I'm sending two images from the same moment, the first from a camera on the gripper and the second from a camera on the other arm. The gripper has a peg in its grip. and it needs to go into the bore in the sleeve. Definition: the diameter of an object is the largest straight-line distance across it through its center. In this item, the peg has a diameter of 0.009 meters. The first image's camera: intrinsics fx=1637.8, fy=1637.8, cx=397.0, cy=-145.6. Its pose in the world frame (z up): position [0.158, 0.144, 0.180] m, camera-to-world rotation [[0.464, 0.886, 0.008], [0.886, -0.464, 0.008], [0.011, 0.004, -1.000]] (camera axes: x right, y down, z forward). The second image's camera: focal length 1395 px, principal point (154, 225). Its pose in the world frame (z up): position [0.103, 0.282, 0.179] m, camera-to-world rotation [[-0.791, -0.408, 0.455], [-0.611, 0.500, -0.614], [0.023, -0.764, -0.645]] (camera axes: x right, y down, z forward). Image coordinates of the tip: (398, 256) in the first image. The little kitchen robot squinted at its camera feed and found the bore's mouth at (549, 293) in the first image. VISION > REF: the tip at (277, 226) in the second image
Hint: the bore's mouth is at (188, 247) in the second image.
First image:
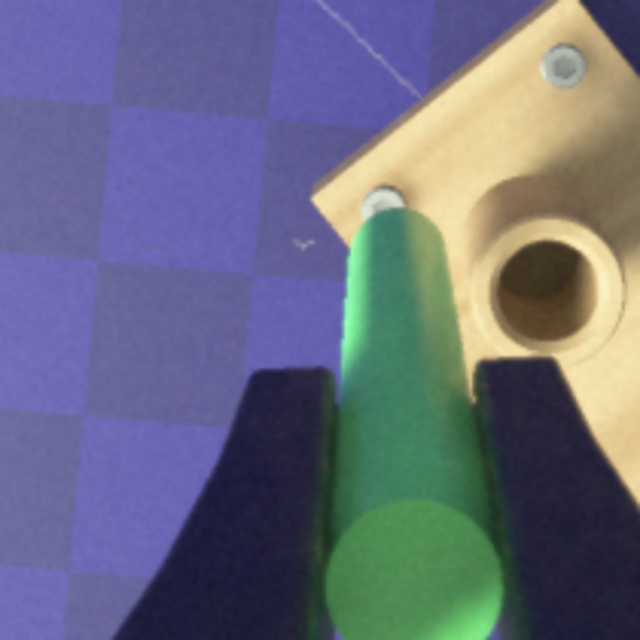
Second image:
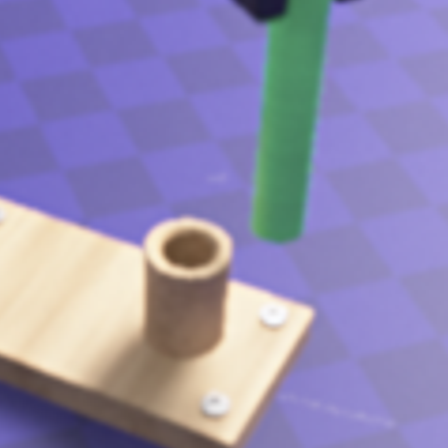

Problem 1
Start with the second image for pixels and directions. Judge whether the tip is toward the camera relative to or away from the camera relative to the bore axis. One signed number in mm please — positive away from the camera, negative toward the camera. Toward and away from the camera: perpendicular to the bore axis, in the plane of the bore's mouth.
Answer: 3.3
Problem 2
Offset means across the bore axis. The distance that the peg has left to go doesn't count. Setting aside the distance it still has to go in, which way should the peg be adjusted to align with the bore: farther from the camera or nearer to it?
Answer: Nearer
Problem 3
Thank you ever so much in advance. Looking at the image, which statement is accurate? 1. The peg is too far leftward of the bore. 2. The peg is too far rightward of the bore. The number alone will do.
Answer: 2
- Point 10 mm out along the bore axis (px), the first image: (561, 324)
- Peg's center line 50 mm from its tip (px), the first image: (408, 458)
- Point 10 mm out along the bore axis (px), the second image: (190, 201)
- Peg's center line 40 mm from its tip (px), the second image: (299, 19)
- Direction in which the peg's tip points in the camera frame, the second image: [-0.02, 0.76, 0.65]
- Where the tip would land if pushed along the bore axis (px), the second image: (275, 241)
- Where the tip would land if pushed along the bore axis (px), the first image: (398, 247)
